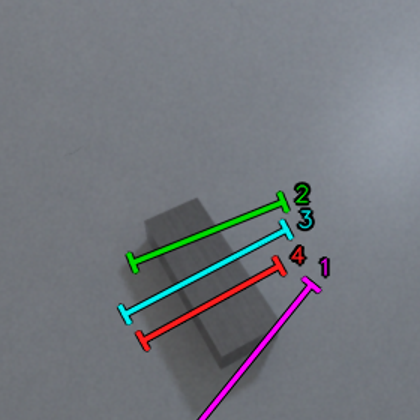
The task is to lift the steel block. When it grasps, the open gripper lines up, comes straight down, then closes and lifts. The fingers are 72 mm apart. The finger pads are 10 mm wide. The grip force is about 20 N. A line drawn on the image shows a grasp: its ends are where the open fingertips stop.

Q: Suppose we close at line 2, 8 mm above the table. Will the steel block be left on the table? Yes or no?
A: No
